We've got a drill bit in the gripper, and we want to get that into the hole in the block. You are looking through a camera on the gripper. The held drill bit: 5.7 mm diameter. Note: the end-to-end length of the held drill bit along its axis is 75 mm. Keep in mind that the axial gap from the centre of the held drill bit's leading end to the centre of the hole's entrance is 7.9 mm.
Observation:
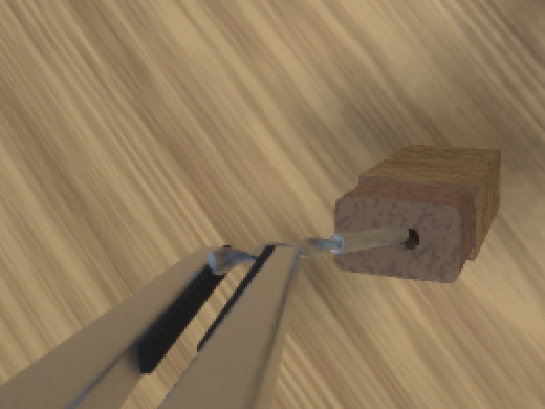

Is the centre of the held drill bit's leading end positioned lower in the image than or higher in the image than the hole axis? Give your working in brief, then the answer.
Leading end at [402, 233], hole at [409, 238]
Gap along the axis ≈ 7.9 mm
Pushed straight in, it lands at [409, 226]
Its miss has a component of 12.7 px up in the image
Scale that way ≈ 2.81 px/mm
Offset = 12.7 / 2.81 = 4.5 mm
Final answer: higher
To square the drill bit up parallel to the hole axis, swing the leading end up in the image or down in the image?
up
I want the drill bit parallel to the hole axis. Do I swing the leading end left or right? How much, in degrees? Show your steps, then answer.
Leading end at [402, 233]
50 mm back along its center line: [293, 250]
If it were straight, that would be at [344, 298]
The difference has a component of 57.0 px left
At about 3.59 px/mm, that's 57.0 / 3.59 = 15.9 mm
Its tail end leans asin(15.9 / 50) = 19° that way, so its leading end points right
Final answer: 19° left
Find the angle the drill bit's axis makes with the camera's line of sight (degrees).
36
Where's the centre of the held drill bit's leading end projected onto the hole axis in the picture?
[403, 246]
